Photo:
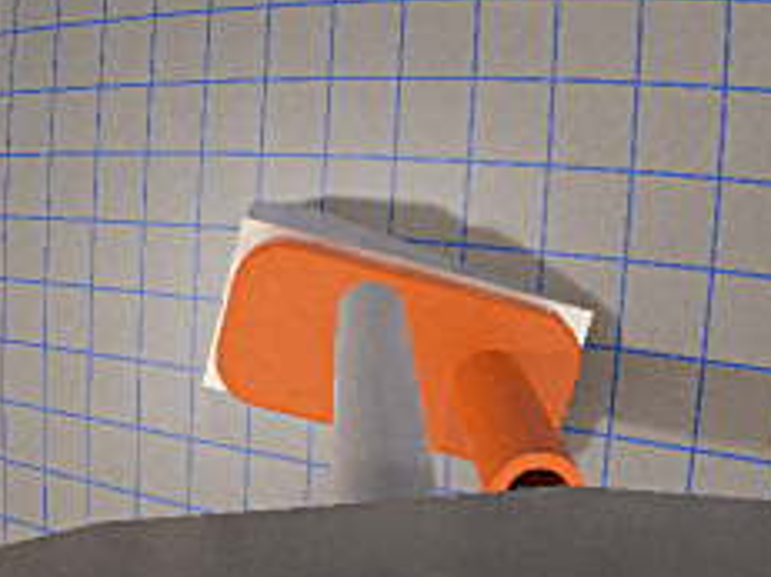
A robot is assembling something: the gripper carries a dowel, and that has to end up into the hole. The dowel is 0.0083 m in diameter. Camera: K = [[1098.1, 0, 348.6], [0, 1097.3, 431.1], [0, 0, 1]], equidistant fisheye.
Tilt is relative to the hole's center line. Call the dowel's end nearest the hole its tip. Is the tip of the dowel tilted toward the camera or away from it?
toward
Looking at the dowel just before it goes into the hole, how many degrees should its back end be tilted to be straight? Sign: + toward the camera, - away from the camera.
+2°
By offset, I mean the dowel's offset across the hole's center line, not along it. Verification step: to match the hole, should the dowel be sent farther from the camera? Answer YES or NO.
YES
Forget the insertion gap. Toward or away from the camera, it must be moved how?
Away from the camera
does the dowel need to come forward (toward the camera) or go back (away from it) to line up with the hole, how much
back, 33.3 mm
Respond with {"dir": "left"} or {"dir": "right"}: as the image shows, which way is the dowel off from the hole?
{"dir": "left"}
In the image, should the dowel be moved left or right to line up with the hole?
Right
